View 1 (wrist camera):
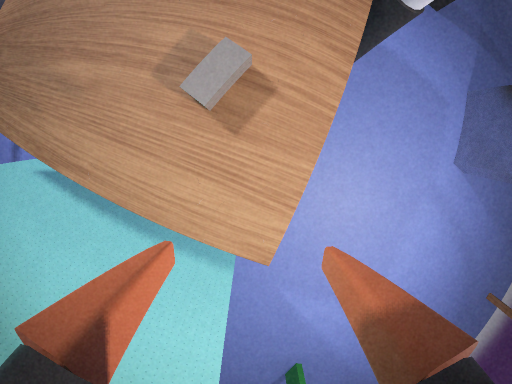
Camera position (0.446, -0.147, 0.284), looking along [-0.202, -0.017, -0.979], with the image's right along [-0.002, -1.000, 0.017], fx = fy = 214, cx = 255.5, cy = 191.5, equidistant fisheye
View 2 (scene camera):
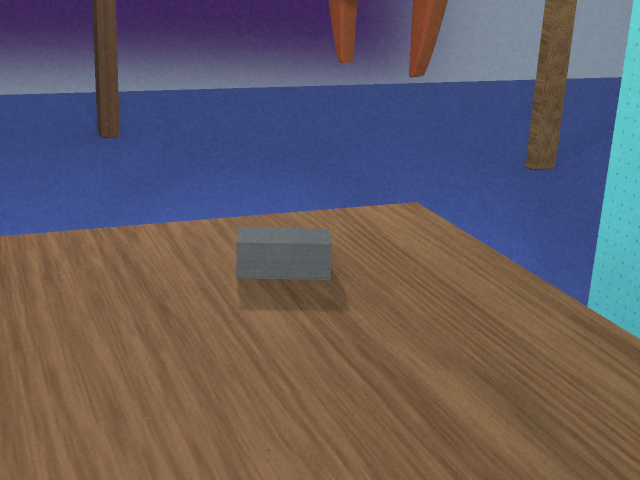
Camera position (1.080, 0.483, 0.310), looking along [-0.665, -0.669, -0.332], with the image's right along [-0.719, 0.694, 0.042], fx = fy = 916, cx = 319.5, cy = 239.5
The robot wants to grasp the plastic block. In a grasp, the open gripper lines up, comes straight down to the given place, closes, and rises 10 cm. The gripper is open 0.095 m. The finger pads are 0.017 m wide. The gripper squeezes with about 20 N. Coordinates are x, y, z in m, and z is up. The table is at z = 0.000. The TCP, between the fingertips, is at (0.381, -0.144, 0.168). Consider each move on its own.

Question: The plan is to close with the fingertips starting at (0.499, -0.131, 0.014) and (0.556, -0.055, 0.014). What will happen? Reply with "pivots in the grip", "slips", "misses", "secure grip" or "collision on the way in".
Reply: secure grip

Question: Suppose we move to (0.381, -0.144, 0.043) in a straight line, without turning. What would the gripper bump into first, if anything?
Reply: Nothing

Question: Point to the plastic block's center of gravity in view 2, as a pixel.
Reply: (283, 253)

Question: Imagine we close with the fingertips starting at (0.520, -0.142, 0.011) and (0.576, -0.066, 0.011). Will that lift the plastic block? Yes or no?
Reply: Yes

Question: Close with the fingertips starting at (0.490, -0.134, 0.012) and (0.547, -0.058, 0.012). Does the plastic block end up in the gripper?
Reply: Yes

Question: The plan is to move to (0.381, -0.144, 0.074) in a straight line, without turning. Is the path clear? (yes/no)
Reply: yes

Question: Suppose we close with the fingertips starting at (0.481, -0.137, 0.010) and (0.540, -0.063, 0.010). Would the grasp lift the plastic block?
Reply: Yes.

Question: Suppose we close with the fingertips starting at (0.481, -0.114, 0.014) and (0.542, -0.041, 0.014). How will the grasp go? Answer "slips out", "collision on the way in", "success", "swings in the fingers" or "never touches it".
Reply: success

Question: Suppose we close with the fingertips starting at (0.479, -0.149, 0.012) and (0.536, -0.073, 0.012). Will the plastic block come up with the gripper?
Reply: No.

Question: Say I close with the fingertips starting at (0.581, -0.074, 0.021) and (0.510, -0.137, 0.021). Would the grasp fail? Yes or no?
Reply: No
